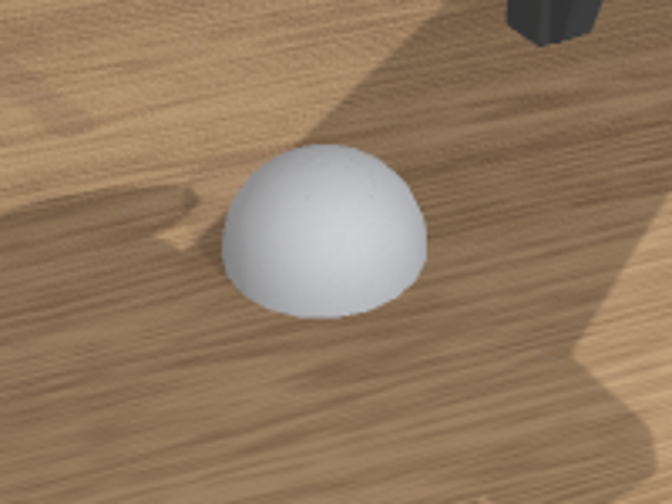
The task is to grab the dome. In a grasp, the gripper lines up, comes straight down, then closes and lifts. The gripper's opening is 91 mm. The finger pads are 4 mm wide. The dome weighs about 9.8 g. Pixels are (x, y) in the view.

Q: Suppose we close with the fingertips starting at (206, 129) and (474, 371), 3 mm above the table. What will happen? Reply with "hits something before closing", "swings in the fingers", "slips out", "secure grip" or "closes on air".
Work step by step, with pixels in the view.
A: Way in: clear.
The fingers overlap it by 17 mm from their tips.
Width at the pads: 38 mm
Once gripped, the pads press on it about 15° from head-on.
Weight: about 9.8 g
Center of mass: (323, 217), 1 mm horizontally from the middle of where it's gripped
The pads can hold that.
Answer: secure grip
